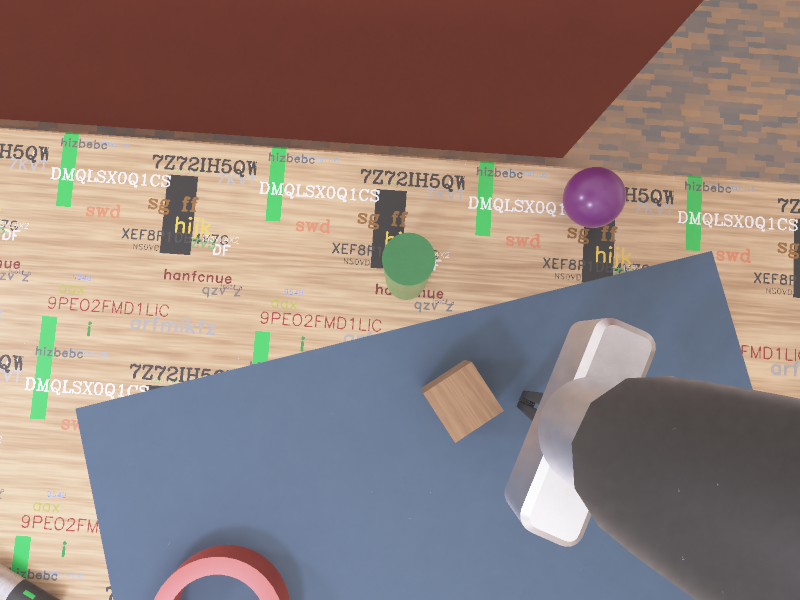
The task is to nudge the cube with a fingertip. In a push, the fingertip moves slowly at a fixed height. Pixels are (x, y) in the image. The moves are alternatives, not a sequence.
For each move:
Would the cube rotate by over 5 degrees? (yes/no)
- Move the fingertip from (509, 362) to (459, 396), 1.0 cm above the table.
no
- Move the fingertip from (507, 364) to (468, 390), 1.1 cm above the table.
no
